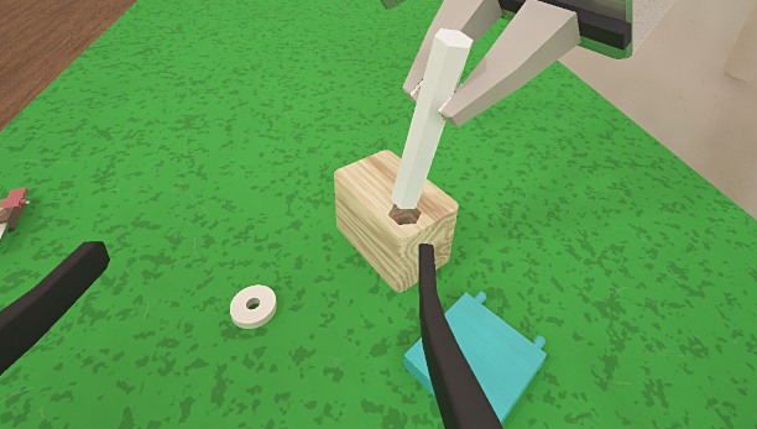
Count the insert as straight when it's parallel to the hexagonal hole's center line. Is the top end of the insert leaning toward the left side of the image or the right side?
Right side

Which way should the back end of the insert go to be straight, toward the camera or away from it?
Away from the camera, by 6°.

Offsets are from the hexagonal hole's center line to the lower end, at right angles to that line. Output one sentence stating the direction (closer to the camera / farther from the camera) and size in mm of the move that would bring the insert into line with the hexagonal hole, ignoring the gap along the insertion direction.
Move it 2 mm closer to the camera.

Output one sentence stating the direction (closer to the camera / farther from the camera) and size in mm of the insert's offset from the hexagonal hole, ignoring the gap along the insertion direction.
The insert is 2 mm farther from the camera.

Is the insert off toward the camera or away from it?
away
